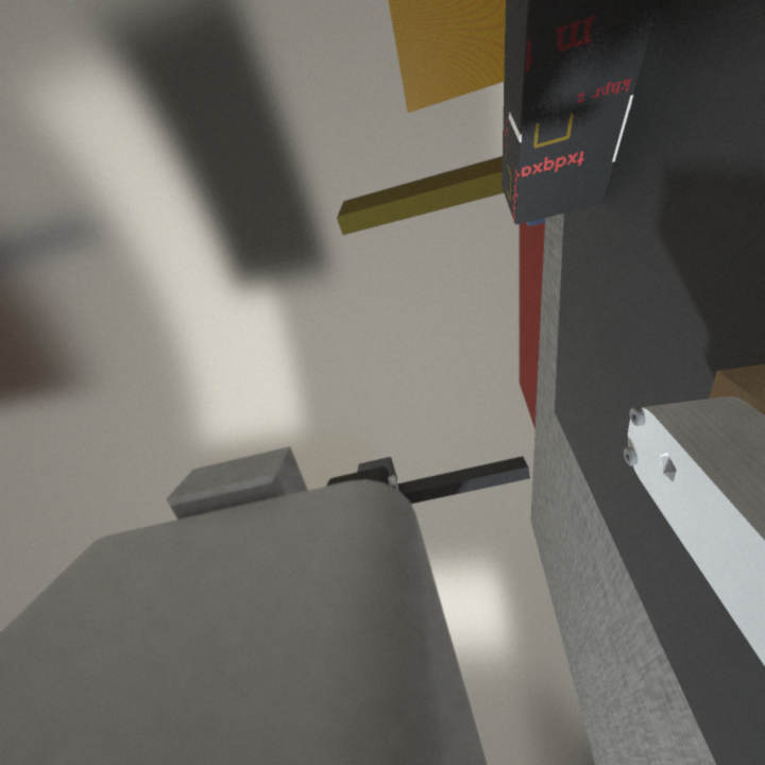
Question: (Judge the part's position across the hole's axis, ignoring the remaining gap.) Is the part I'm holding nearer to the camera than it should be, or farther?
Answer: It's farther than it should be.

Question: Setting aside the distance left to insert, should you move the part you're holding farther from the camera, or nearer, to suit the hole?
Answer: Nearer

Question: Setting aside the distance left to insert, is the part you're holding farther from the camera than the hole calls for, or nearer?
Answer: Farther

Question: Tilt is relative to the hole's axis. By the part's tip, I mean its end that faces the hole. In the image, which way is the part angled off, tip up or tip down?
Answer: Tip up

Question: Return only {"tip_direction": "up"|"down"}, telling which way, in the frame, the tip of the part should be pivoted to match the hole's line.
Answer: {"tip_direction": "down"}

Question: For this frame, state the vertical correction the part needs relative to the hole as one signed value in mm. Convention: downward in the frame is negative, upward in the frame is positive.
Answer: -4.0 mm

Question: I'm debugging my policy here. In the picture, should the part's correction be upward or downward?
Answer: Downward

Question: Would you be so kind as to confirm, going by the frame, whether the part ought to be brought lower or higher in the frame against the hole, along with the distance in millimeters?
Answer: Lower, 4.0 mm

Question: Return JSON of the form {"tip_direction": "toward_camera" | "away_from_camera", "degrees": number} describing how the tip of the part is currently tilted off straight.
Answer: {"tip_direction": "away_from_camera", "degrees": 5}

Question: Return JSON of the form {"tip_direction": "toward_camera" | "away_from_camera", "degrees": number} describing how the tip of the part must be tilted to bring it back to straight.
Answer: {"tip_direction": "toward_camera", "degrees": 5}

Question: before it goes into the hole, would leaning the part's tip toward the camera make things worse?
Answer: no
